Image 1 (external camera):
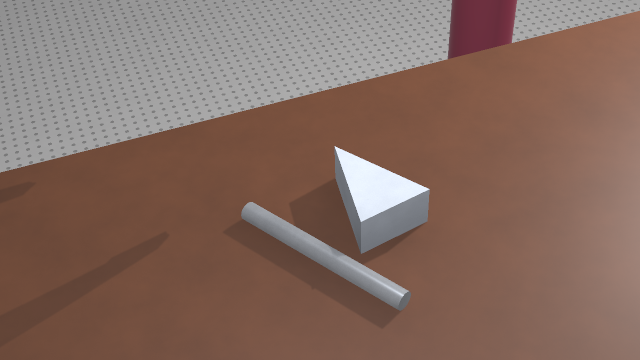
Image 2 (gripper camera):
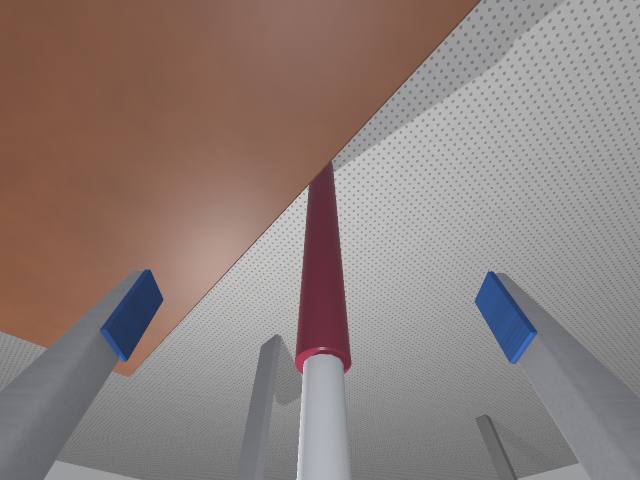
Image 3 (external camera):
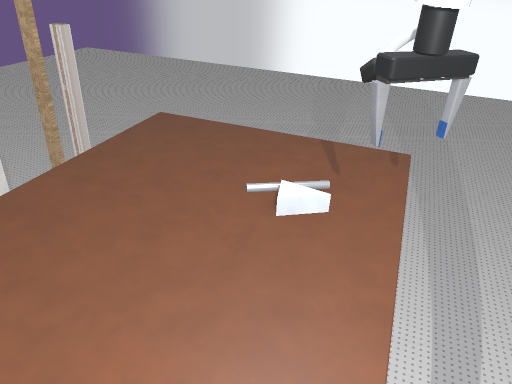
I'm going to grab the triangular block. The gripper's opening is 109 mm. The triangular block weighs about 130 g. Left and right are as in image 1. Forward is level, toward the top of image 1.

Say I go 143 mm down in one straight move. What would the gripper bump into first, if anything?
Nothing
